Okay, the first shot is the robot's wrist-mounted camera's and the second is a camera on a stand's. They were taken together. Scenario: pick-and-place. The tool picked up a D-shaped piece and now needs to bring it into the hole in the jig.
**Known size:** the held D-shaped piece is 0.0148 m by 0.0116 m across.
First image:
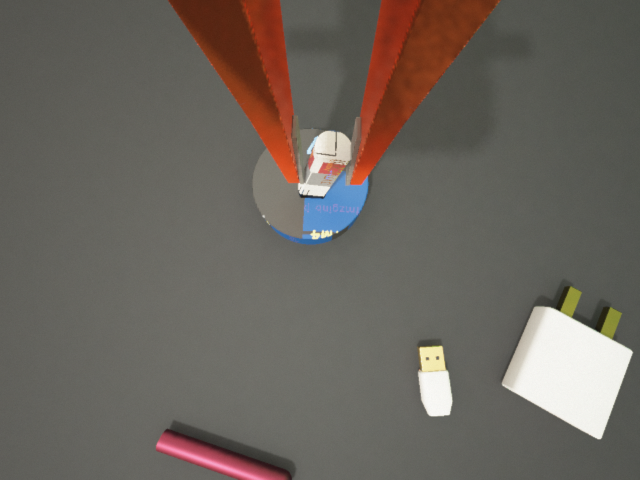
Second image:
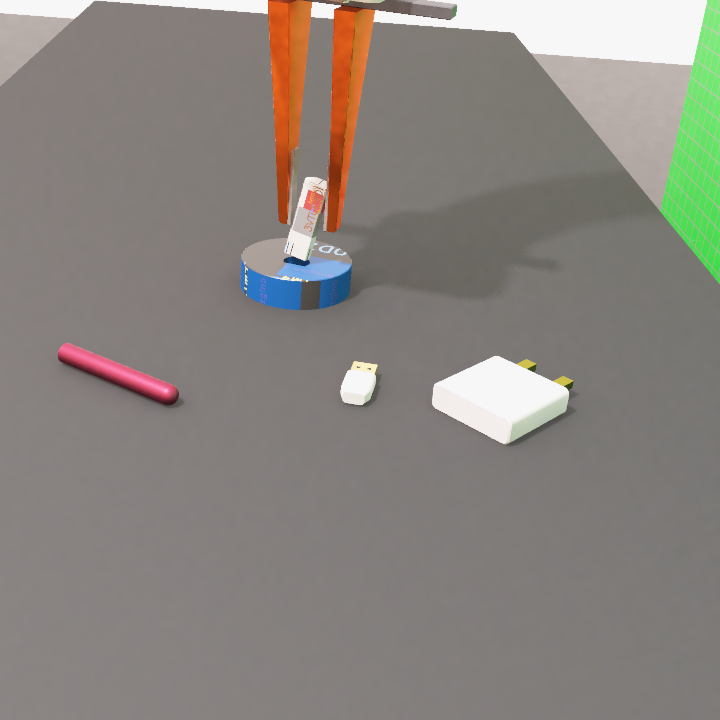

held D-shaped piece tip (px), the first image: (312, 187)
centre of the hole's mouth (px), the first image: (312, 190)
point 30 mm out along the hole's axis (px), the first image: (310, 167)
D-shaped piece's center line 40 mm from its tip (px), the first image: (331, 153)
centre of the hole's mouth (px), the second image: (296, 261)
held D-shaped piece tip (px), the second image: (297, 254)
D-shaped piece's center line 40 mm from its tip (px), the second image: (316, 189)
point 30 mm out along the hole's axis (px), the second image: (299, 210)
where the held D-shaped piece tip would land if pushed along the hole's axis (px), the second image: (296, 261)
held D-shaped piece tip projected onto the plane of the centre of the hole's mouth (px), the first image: (312, 190)

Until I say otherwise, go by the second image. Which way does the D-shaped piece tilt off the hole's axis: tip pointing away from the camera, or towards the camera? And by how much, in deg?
away, 3.9°

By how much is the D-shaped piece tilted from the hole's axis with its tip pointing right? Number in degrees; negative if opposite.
-11.8

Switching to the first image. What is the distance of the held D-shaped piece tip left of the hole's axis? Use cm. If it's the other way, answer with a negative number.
-0.01
